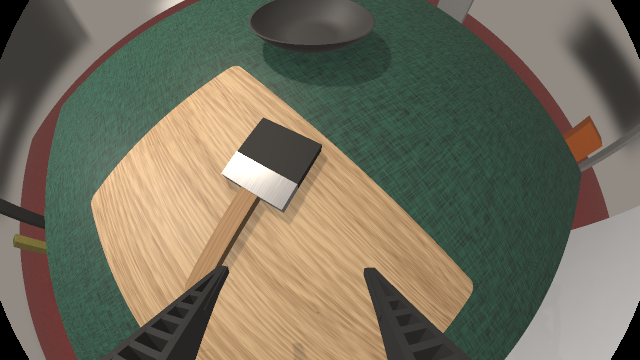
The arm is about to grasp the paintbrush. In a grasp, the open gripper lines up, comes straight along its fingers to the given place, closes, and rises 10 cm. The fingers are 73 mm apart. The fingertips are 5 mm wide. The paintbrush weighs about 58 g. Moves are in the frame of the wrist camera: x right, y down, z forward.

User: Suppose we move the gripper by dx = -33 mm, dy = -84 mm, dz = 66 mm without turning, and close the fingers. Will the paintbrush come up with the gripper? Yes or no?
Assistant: No
